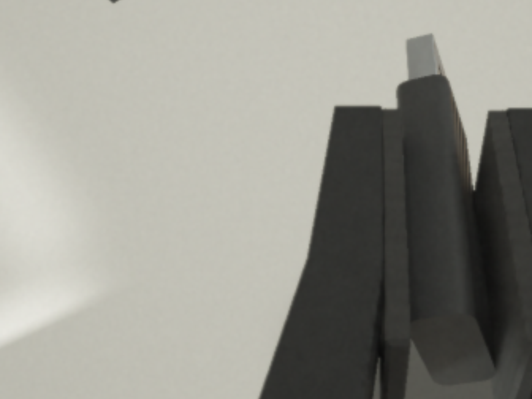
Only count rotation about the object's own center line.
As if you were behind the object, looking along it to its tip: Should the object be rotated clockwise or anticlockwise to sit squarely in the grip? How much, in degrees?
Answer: Clockwise, 18 deg
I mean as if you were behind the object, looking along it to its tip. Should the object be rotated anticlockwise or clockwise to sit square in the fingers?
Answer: Clockwise
